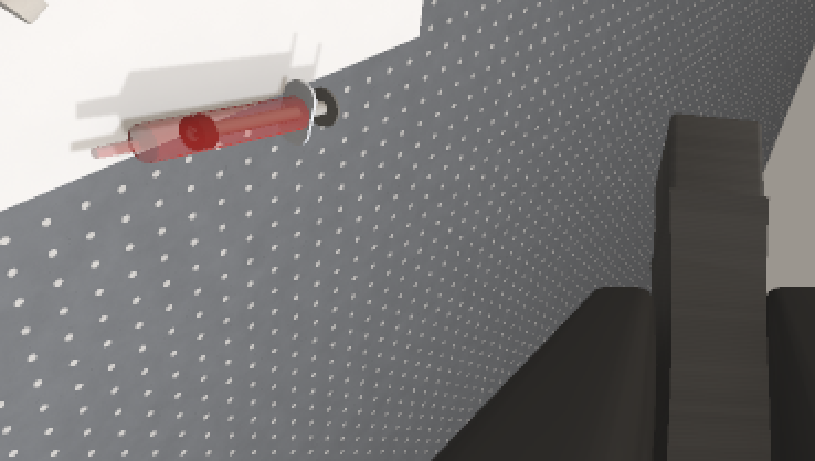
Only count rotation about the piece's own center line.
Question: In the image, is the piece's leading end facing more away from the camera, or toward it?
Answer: Away
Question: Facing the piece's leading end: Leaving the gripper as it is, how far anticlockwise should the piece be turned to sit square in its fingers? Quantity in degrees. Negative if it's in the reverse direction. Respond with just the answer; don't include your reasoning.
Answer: -10
